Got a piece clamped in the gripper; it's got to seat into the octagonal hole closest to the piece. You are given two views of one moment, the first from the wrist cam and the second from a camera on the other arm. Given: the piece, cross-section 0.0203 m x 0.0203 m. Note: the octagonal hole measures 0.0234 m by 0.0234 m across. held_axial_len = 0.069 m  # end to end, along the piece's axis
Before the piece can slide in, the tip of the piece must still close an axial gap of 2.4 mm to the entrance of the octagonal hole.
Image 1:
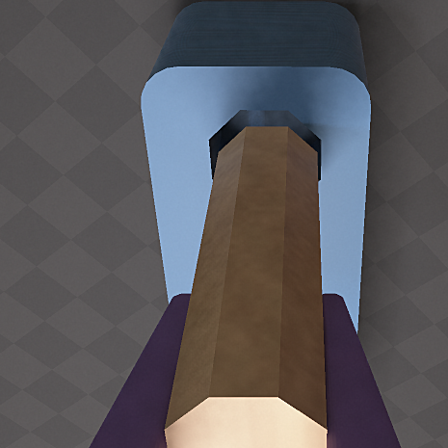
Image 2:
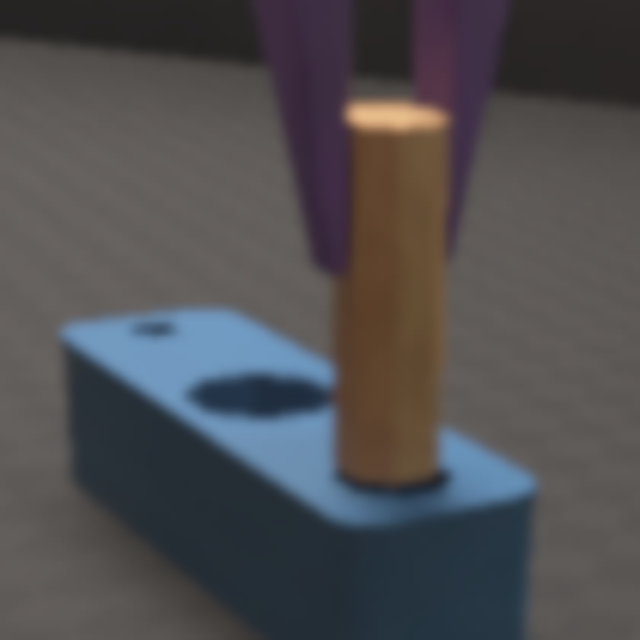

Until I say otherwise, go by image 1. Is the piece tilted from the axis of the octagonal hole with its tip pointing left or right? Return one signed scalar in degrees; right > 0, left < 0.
-1
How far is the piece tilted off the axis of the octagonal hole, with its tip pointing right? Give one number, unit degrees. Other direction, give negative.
-1
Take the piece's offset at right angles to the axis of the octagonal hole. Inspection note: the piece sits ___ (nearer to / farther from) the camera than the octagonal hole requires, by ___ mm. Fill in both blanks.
Farther from, 1 mm
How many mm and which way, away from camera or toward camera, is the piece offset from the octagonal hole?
1 mm away from the camera.
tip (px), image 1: [268, 169]
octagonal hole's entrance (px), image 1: [265, 160]
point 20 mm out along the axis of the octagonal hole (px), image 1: [260, 214]
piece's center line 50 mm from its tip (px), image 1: [255, 342]
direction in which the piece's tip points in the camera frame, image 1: [0.00, -0.56, 0.83]
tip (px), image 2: [387, 463]
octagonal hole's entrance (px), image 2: [393, 475]
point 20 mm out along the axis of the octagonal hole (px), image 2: [394, 381]
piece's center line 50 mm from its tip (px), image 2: [389, 218]
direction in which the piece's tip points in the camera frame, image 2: [-0.07, 0.91, 0.42]
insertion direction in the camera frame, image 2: [-0.08, 0.91, 0.41]
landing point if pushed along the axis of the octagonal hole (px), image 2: [387, 474]
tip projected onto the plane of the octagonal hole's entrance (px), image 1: [268, 163]
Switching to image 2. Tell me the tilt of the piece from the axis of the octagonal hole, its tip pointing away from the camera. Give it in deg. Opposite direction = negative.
0
